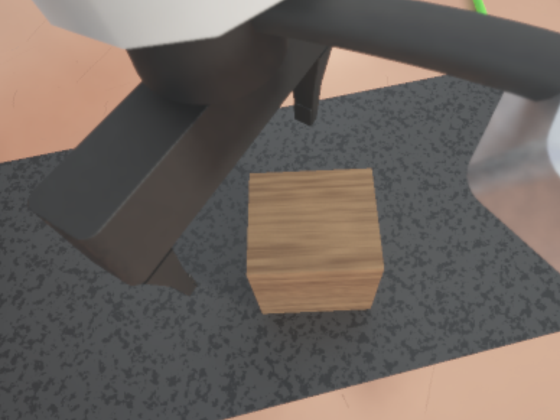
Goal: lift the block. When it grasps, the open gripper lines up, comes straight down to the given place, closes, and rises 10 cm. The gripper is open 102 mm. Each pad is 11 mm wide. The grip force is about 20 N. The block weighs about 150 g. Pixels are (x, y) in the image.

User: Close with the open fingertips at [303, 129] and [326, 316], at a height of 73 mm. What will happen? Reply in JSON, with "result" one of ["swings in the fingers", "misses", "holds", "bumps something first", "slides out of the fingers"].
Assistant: {"result": "misses"}
